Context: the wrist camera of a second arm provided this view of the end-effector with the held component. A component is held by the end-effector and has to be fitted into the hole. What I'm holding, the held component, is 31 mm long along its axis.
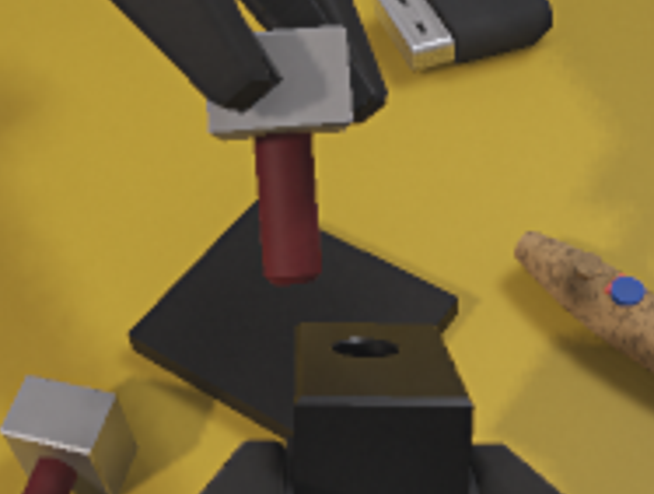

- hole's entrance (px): [365, 347]
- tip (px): [293, 282]
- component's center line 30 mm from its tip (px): [275, 46]
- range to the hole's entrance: 14.0 cm
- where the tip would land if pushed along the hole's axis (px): [293, 334]

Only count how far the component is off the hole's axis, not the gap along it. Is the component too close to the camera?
No.

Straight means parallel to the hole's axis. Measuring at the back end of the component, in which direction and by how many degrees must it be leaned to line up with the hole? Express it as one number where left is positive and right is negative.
-5°

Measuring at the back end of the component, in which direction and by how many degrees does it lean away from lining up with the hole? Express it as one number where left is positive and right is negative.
+5°

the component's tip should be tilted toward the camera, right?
no

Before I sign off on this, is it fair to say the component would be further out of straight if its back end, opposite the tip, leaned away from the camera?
Yes
